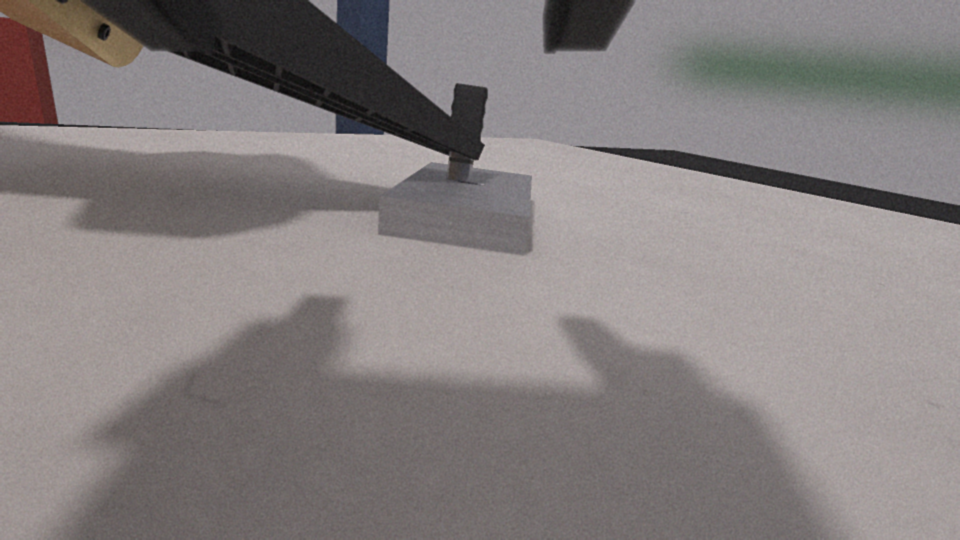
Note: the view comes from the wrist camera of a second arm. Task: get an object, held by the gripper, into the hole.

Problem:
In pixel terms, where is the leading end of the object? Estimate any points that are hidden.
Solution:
(457, 180)
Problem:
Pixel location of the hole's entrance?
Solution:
(471, 183)
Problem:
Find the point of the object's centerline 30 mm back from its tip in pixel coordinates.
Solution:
(470, 97)
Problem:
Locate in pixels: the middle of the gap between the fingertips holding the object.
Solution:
(474, 153)
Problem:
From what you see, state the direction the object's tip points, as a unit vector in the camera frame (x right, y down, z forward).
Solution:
[-0.15, 0.98, 0.11]
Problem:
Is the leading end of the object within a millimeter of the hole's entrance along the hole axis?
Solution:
Yes
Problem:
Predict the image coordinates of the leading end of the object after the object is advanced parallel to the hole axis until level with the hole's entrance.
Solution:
(457, 181)
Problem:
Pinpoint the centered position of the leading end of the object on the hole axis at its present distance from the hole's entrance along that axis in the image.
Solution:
(471, 182)
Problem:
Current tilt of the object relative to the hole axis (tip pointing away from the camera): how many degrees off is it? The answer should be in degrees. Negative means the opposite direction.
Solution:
-14
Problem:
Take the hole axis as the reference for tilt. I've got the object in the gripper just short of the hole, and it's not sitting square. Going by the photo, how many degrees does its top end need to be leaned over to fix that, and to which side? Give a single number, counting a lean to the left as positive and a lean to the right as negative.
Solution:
3°
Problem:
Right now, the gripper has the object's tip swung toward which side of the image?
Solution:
Left
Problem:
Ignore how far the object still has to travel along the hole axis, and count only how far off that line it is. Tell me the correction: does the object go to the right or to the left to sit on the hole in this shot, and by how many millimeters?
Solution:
To the right, 4.9 millimeters
